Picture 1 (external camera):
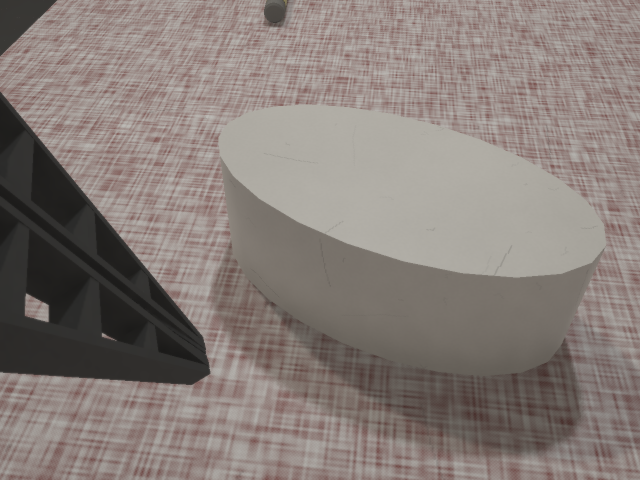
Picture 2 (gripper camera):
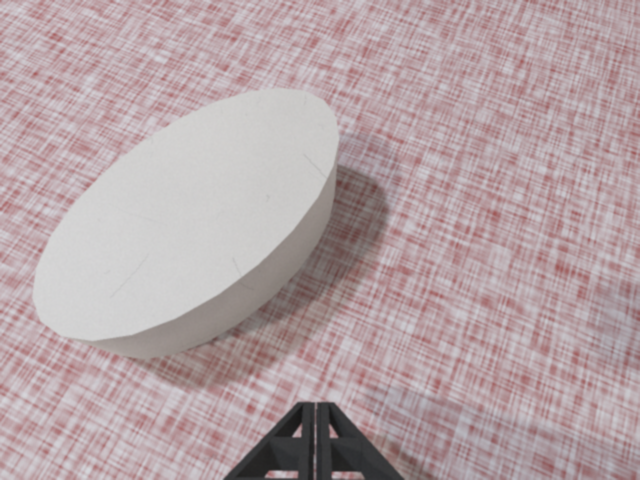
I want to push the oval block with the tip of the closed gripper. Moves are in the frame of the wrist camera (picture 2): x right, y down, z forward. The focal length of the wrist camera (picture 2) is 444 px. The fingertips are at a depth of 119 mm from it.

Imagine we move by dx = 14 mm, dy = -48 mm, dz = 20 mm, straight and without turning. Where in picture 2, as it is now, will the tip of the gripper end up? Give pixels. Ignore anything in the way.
[359, 231]

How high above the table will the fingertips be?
30 mm

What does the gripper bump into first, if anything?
Nothing

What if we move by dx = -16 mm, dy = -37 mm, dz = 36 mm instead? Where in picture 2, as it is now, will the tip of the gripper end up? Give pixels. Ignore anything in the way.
[270, 264]

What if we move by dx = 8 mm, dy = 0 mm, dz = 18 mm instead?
[341, 388]

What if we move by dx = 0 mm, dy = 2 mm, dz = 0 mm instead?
[316, 417]

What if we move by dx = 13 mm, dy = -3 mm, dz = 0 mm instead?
[365, 400]

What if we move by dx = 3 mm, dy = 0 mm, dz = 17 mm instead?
[326, 388]
